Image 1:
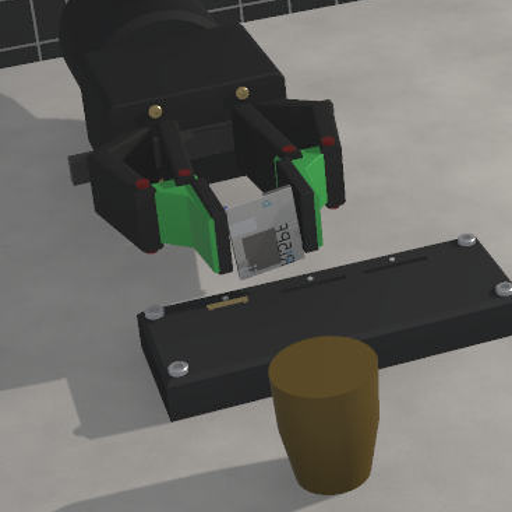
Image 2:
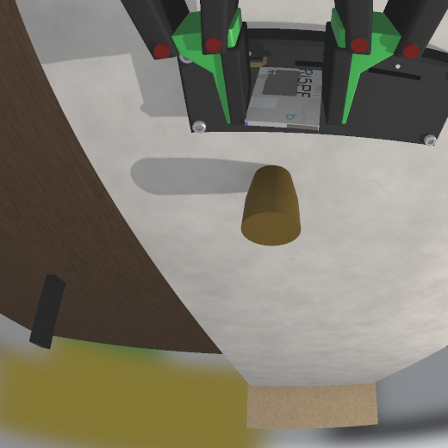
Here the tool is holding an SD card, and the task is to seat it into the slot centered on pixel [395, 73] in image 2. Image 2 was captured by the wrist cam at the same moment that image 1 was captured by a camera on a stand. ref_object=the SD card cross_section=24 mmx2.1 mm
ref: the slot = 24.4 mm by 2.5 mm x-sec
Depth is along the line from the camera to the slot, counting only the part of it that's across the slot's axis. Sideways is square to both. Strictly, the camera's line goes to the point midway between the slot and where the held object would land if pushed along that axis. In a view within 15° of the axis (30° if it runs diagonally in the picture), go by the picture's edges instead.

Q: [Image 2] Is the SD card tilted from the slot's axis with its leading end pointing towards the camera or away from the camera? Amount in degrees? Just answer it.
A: Towards, 4.2°

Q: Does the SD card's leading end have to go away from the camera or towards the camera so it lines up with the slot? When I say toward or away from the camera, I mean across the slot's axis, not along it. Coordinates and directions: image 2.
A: Away

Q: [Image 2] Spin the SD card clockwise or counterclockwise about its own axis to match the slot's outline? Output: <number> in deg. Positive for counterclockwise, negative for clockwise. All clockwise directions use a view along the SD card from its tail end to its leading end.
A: -2.7

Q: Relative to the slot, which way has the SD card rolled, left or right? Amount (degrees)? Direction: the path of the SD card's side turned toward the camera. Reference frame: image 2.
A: Left, 2.7°

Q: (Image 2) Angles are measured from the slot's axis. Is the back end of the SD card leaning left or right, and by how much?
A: Left, 8.7°

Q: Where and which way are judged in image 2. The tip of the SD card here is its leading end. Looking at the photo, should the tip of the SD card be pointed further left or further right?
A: It should be pointed further left.

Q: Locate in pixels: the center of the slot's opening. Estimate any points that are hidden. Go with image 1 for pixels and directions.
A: [395, 265]

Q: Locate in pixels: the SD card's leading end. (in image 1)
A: [272, 268]

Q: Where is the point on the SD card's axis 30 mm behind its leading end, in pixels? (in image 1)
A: [258, 201]

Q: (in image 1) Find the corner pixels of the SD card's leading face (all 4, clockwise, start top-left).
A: [239, 277], [303, 255], [305, 258], [241, 281]

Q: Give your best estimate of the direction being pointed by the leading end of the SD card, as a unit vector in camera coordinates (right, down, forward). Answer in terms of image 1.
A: [0.07, 0.82, 0.57]

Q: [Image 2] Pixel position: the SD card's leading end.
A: [291, 70]

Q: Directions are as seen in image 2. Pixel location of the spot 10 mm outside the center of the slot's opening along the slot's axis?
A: [401, 85]

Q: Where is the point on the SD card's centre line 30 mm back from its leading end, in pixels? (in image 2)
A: [282, 121]

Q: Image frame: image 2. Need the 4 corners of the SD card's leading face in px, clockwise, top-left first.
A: [260, 66], [322, 70], [322, 74], [260, 70]

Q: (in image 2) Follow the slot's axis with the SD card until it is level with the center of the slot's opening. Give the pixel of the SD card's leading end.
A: [291, 60]

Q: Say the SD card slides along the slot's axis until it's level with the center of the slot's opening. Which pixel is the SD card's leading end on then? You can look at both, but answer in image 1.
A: [274, 291]

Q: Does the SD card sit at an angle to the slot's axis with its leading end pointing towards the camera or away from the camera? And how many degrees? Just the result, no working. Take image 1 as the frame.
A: Away, 8.8°

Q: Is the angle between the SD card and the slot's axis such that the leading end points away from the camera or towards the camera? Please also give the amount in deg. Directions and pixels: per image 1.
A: Away, 8.8°
